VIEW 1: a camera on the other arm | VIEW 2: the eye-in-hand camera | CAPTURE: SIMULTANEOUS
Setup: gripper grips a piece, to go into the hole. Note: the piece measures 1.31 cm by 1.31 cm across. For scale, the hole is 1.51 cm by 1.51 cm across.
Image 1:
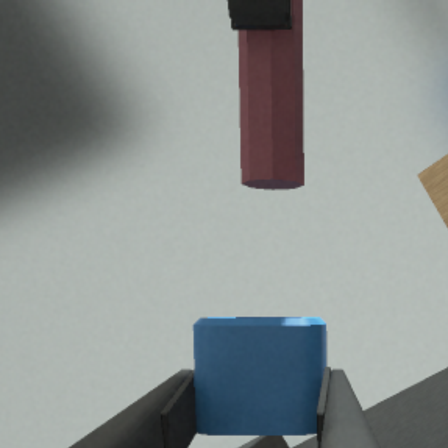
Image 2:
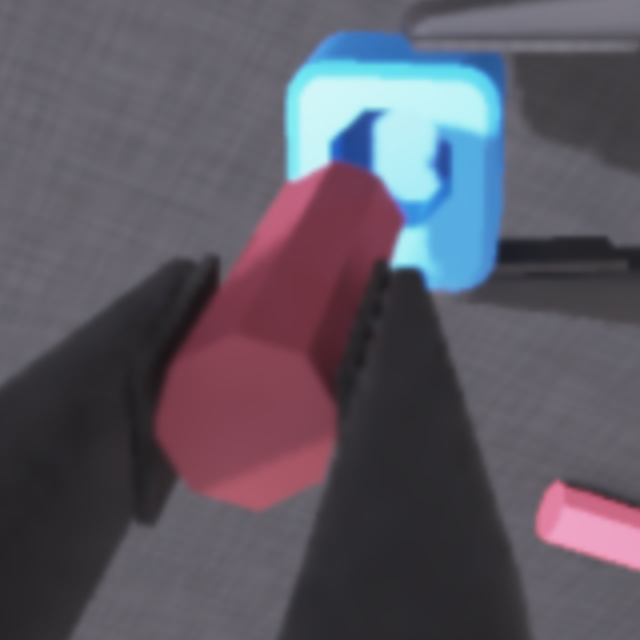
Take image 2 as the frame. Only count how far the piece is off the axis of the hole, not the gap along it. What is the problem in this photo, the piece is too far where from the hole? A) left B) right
A
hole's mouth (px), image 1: (269, 317)
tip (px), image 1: (272, 184)
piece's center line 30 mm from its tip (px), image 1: (270, 45)
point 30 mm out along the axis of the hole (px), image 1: (267, 182)
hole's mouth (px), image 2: (389, 169)
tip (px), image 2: (340, 224)
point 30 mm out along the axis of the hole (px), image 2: (363, 233)
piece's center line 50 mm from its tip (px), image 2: (264, 386)
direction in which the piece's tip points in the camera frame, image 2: [0.00, -0.30, 0.96]
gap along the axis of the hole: 29.8 mm
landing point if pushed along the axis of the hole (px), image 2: (369, 161)
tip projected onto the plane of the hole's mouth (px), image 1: (274, 317)
